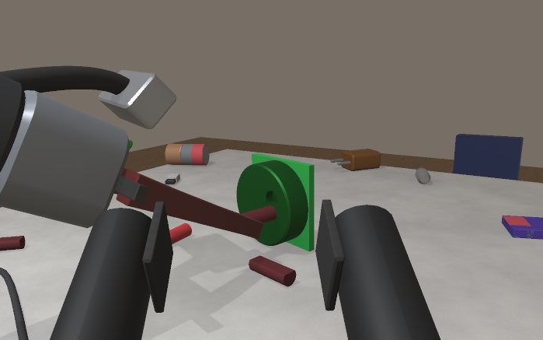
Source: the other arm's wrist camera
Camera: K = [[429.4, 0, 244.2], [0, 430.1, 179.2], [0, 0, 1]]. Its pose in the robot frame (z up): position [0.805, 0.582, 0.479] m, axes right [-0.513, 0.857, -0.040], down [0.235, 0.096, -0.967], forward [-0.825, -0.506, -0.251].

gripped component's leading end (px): [271, 213]
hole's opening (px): [271, 199]
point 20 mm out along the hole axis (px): [251, 204]
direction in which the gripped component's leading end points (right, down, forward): [0.79, -0.19, 0.58]
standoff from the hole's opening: 1.1 mm
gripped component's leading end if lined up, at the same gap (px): [270, 199]
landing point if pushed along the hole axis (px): [272, 212]
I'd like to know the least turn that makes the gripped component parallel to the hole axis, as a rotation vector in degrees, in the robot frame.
[0, 0, 0]
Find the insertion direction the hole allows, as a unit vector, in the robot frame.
[-0.93, 0.37, 0.00]
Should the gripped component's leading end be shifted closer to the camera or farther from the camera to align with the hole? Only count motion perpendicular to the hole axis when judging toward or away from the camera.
closer
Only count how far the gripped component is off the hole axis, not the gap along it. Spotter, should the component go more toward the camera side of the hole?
Yes
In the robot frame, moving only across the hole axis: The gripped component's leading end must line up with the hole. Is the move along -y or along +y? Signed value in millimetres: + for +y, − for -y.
-0.5
